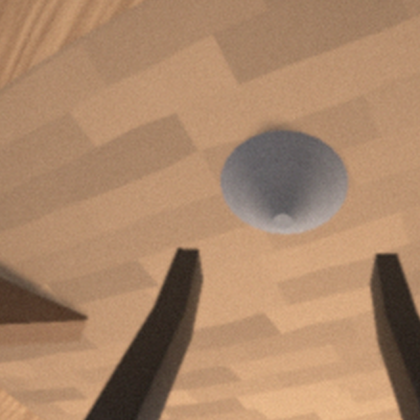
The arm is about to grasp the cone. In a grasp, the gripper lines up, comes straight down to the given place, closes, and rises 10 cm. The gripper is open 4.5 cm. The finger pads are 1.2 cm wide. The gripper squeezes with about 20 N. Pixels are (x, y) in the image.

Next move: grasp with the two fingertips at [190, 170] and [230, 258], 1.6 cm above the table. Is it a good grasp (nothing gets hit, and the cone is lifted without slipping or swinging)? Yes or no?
No
